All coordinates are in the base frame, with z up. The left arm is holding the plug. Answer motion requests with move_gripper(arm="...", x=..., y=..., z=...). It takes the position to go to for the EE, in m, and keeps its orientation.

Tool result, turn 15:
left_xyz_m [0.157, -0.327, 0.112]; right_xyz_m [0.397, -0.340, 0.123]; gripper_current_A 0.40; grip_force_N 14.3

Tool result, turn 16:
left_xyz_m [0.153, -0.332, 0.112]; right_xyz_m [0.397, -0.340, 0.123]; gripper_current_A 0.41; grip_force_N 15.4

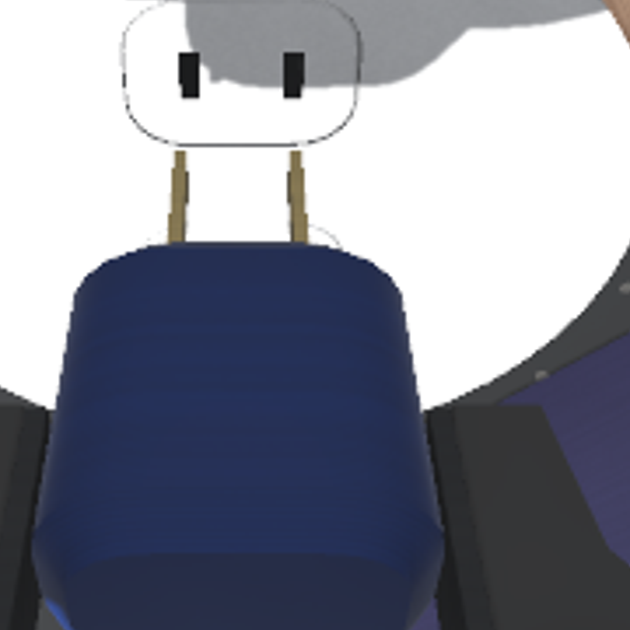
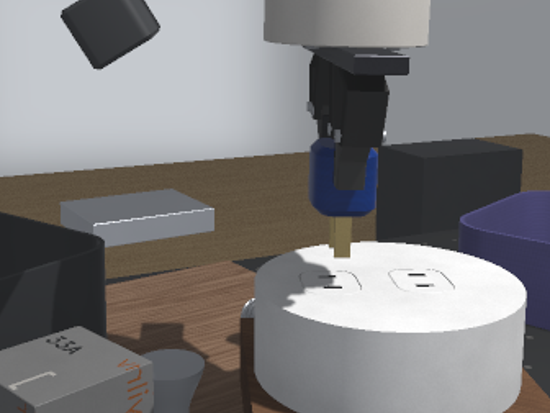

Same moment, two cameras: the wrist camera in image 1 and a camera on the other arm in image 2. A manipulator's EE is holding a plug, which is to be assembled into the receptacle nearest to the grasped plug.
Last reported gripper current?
0.41 A
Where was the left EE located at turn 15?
[0.157, -0.327, 0.112]
